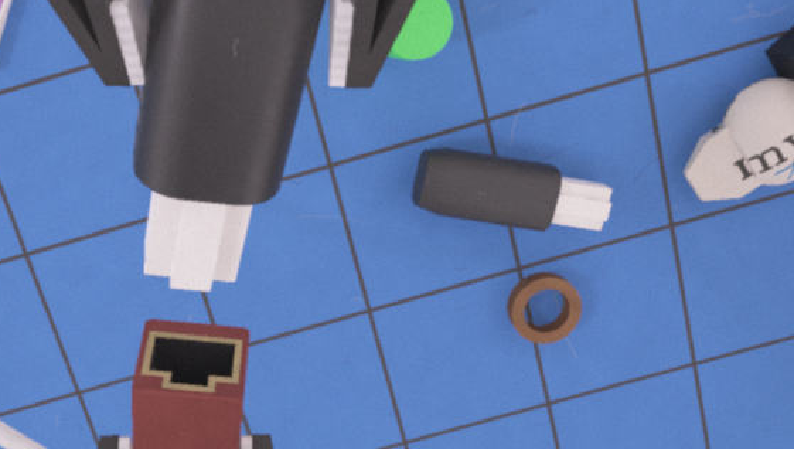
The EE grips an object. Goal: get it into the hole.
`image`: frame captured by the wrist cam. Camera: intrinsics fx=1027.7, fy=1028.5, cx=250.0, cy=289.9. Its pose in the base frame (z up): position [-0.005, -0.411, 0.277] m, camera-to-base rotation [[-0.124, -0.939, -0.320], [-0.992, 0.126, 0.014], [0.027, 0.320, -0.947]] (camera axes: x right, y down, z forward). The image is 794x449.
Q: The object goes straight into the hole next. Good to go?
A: Not yet. Tilt the object's rear end 6° to the left, pivoting on its tip. Roll it 7° clockwise, as seen from its rear end. Shift the object 1.1 mm to the right and 4.7 mm further from the camera. Then guide it straight in.
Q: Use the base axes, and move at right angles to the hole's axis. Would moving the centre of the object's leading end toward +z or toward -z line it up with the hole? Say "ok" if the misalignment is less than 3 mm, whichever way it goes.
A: -z
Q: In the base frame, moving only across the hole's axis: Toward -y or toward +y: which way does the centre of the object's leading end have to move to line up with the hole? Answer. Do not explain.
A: -y
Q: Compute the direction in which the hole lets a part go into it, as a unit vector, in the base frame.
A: [-0.91, 0.17, -0.39]
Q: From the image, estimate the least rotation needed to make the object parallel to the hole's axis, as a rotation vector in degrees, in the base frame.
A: [-2, 1, 6]
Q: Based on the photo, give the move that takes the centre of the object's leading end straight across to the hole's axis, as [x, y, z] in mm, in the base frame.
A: [1.6, -1.3, -4.4]
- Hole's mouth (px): [192, 356]
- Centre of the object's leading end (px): [189, 262]
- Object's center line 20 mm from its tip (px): [212, 134]
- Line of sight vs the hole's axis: 45°
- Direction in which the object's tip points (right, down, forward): [-0.18, 0.73, 0.66]
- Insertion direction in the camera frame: [-0.07, 0.75, 0.66]
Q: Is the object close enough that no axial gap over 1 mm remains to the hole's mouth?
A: No
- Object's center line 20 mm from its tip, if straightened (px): [194, 131]
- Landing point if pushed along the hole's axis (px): [184, 379]
